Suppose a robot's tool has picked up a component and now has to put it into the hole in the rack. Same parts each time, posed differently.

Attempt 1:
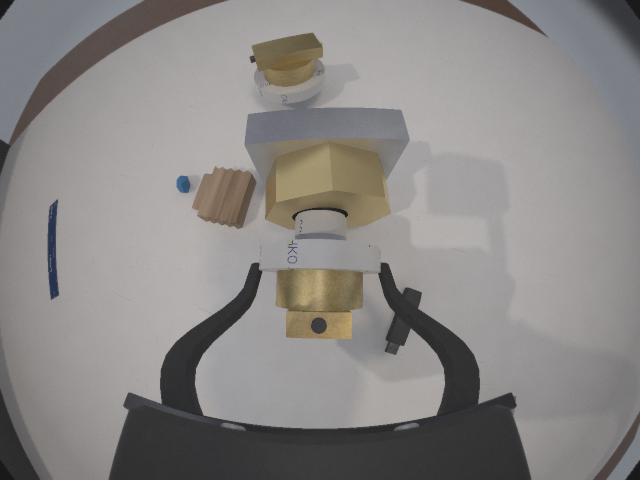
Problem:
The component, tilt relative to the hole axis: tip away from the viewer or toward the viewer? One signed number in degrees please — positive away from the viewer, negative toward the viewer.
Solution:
-1
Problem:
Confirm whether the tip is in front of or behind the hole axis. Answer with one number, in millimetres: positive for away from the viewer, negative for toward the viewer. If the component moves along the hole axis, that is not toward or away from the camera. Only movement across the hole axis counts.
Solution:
-3
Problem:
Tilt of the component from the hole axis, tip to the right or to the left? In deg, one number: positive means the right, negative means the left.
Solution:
4
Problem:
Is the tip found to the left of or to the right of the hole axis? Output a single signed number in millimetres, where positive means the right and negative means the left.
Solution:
0
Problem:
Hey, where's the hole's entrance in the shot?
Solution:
(320, 216)

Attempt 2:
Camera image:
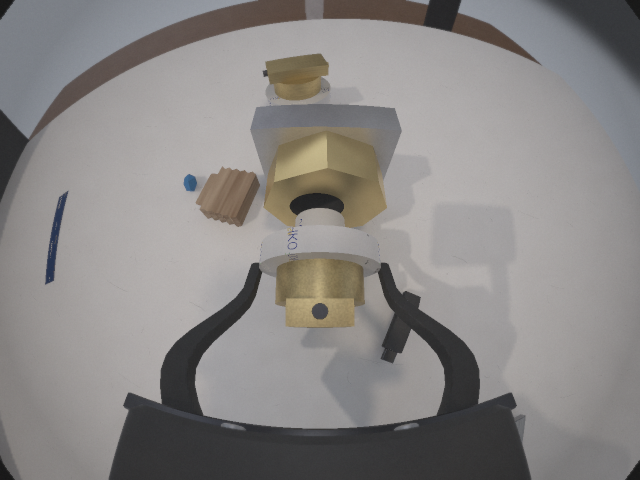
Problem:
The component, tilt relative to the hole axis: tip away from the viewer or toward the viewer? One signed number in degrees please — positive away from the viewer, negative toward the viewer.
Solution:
0
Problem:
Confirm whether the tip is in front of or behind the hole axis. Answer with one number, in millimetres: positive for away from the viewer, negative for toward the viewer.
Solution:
1
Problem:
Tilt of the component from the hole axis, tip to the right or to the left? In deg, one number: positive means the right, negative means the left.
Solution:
0
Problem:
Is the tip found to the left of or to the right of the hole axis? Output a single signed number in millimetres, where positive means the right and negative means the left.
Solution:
2
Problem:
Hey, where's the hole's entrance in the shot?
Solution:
(316, 207)

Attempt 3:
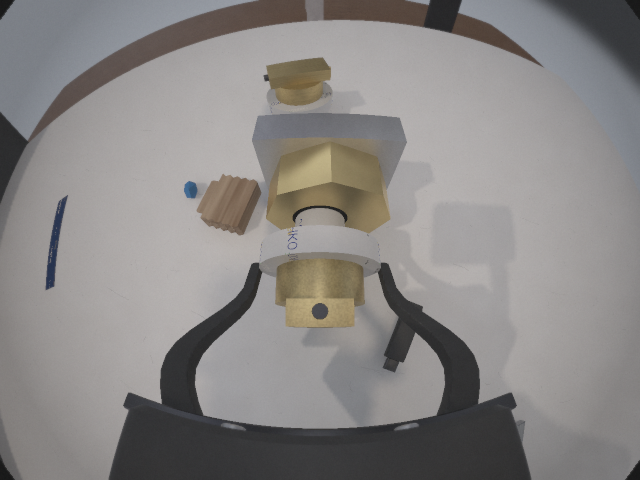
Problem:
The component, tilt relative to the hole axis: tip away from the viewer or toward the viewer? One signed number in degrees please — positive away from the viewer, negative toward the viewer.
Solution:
0
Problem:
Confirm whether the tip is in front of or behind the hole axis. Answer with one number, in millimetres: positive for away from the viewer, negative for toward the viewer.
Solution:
0
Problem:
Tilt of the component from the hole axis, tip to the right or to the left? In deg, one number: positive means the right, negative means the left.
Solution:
0
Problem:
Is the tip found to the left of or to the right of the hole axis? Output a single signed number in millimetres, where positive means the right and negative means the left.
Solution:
0
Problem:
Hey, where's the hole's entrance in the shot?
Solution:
(320, 218)

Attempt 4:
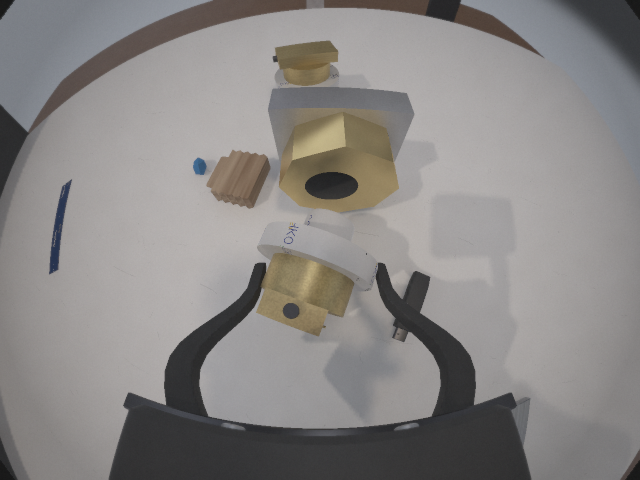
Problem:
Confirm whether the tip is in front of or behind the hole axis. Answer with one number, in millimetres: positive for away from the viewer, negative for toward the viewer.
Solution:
2
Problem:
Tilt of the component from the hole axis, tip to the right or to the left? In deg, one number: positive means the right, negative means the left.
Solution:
19
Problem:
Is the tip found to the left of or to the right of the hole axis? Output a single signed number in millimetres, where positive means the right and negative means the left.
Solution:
0
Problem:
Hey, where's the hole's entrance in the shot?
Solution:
(331, 187)

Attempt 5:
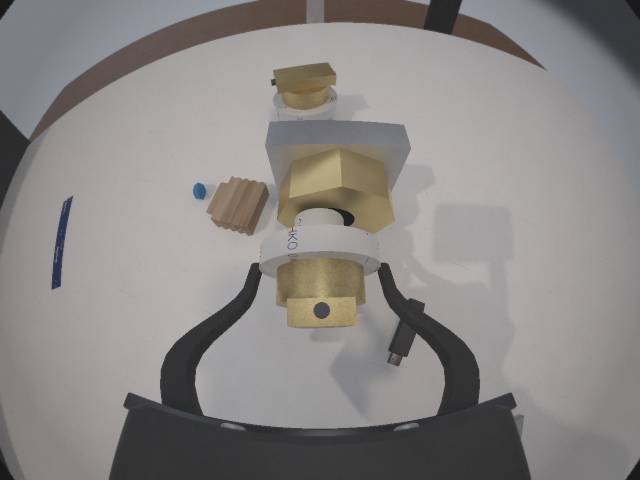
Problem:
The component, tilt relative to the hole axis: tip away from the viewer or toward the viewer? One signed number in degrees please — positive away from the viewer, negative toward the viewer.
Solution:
1
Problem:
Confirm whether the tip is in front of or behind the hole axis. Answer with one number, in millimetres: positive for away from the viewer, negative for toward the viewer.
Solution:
-6
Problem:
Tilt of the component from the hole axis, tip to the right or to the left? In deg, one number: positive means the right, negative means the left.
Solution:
-1
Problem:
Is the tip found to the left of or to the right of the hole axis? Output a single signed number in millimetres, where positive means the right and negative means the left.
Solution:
-5
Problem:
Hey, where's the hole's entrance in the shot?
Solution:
(328, 220)

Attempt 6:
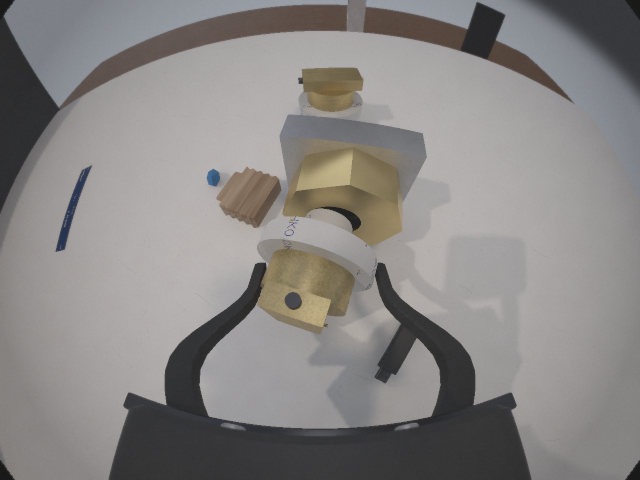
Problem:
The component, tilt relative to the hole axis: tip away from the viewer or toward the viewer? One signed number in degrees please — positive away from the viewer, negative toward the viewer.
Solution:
2
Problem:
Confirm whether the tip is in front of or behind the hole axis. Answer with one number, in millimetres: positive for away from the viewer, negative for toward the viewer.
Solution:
-1
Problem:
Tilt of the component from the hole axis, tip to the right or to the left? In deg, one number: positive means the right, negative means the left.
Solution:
9
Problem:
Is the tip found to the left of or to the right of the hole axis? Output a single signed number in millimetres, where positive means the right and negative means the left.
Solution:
-2
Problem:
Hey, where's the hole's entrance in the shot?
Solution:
(334, 221)

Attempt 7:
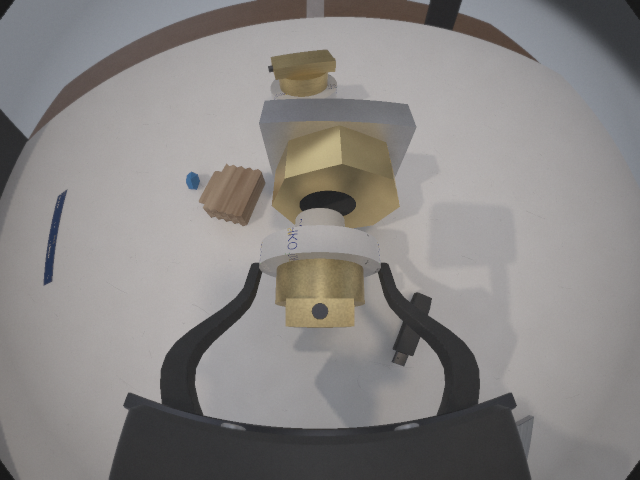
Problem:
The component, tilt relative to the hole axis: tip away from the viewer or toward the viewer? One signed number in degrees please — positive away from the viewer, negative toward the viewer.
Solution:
0
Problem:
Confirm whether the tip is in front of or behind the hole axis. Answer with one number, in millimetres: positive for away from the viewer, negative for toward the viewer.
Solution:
6
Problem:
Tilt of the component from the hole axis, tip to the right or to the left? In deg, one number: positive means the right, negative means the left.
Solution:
0
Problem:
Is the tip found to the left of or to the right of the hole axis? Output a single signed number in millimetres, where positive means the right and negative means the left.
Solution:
-4
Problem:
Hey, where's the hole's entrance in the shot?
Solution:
(327, 206)

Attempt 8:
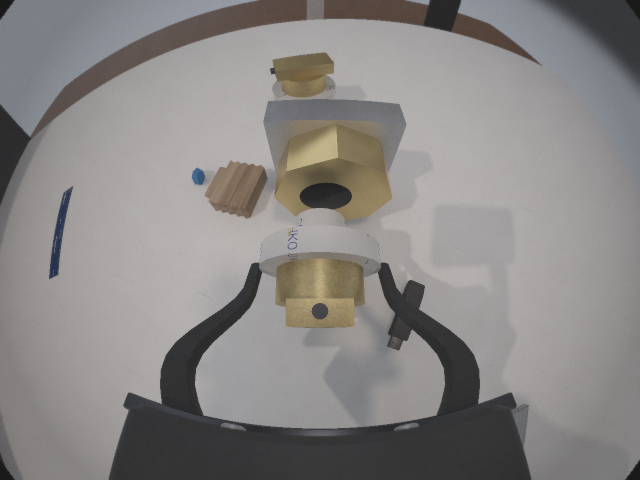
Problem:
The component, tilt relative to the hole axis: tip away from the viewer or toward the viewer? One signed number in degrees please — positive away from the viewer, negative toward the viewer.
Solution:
0
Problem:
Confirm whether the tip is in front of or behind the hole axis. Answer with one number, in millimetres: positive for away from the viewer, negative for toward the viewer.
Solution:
-1
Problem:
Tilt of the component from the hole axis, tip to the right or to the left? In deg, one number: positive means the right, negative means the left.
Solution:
0
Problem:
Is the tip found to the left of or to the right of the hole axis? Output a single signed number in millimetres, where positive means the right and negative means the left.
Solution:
-3
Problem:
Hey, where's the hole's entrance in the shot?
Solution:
(325, 197)
